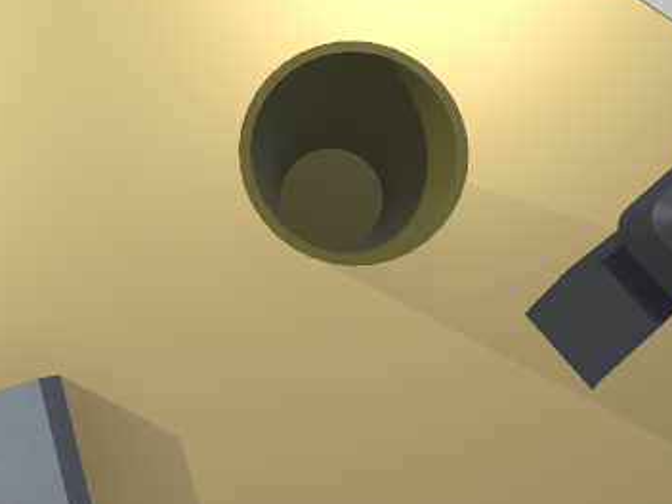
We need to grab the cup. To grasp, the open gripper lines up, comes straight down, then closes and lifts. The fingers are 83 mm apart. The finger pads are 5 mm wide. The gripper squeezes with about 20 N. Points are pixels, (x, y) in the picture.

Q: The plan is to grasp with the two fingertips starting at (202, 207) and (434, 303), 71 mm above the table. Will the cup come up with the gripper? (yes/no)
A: no
